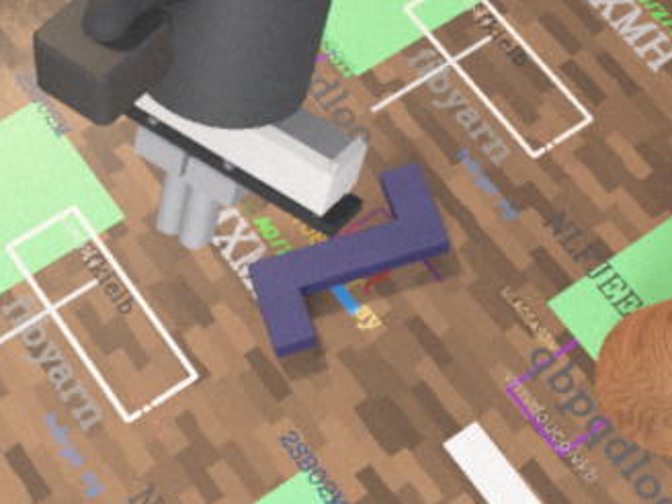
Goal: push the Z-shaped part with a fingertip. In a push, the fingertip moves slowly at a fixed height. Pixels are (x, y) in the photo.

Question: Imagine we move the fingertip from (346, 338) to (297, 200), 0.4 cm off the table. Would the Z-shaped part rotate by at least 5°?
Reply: Yes.
